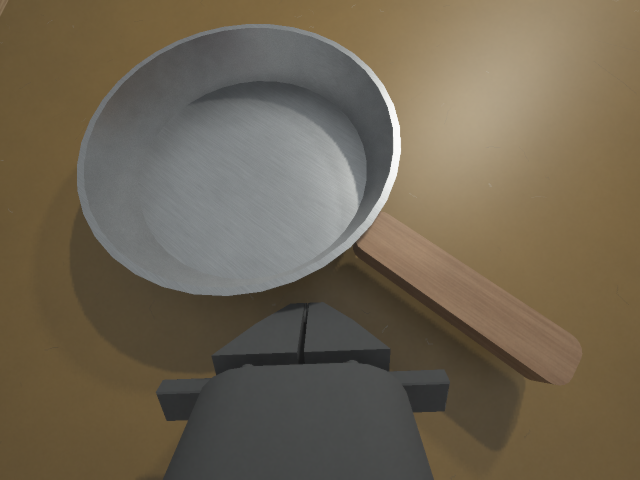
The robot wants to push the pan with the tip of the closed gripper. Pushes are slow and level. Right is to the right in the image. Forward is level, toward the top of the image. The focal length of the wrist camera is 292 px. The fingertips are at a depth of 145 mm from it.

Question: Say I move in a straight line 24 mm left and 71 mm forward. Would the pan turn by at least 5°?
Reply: No
